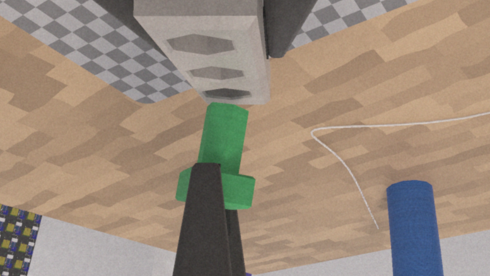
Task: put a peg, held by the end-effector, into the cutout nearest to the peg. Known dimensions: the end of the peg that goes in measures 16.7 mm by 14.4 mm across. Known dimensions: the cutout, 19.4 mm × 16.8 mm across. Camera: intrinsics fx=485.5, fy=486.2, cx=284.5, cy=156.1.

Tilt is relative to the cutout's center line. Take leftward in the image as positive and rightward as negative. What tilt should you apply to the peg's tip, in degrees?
9°

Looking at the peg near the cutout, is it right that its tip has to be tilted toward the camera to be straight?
Yes

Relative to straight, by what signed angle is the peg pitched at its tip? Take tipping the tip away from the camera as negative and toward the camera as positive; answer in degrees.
-4°
